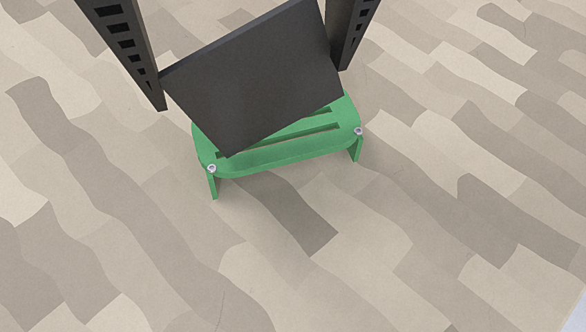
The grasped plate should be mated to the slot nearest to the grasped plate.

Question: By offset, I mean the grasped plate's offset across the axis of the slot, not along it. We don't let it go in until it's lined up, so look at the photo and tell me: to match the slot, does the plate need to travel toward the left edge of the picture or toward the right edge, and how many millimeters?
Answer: Toward the left edge, 2.7 mm

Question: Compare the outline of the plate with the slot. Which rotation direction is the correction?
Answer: Clockwise

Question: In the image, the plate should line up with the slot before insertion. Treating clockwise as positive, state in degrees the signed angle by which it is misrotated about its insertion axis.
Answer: -5°

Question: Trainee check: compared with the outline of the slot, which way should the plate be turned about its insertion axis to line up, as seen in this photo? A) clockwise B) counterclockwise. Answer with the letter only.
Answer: A

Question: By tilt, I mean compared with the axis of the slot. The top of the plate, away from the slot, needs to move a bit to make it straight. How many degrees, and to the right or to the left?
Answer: 17° to the right

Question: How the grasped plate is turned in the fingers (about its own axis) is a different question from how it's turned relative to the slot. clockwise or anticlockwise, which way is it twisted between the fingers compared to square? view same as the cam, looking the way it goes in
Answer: anticlockwise

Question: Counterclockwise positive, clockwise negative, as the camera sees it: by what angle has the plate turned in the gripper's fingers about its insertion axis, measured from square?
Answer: 5°

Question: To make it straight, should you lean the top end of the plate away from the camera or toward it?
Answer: away

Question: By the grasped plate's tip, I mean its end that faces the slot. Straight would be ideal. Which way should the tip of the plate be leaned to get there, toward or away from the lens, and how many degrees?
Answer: Toward the lens, 8°

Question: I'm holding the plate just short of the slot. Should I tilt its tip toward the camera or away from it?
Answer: Toward the camera.
